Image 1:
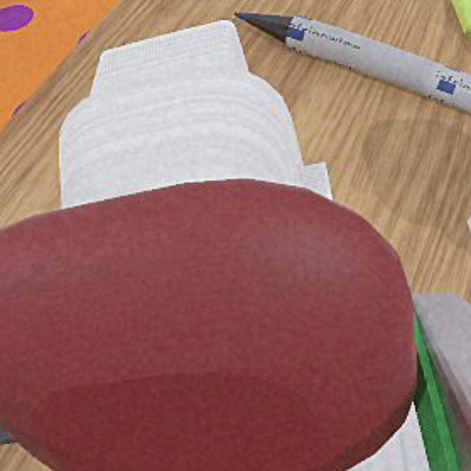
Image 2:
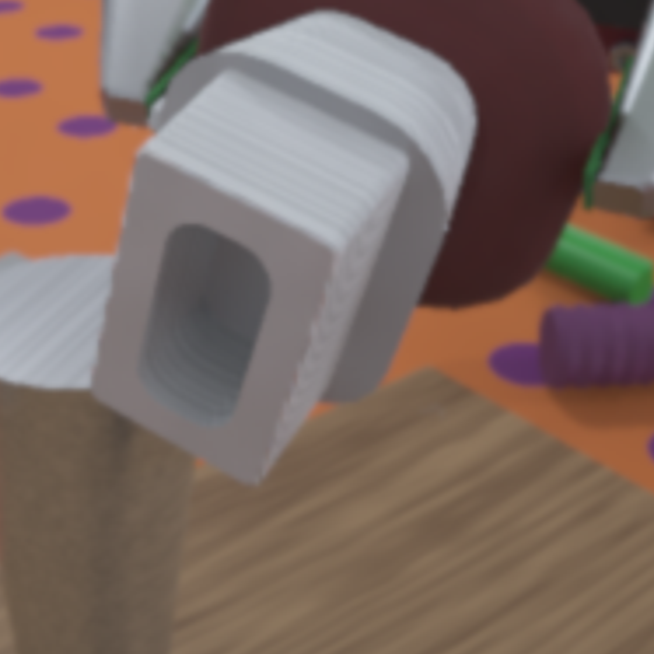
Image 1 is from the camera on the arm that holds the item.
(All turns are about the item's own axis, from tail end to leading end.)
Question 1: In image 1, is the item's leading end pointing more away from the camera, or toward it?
away
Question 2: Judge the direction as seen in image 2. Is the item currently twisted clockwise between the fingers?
yes
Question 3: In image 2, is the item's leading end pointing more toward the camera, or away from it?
toward
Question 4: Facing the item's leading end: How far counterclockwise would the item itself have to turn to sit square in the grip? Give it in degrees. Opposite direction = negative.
17
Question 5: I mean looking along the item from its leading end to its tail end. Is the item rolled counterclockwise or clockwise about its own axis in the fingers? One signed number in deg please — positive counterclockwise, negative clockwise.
-17
